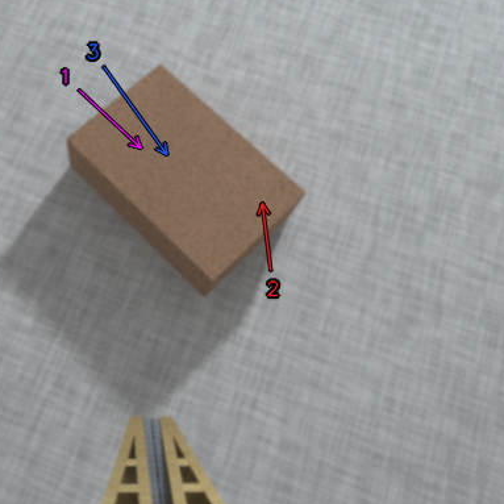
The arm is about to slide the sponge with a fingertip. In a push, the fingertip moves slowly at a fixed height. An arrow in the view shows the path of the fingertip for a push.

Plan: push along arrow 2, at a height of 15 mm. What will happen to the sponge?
It slides, and turns counterclockwise by about 15° (seen from above).
